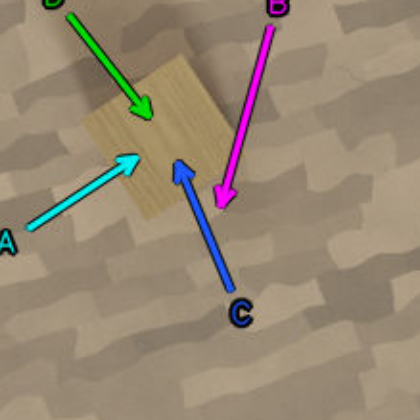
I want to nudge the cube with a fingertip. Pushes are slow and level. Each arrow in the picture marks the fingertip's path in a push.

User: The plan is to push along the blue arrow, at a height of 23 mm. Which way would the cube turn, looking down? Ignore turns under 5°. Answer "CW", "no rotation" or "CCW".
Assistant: no rotation

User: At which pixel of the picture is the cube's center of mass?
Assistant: [166, 136]

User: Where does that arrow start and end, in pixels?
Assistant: From [230, 289] to [178, 164]
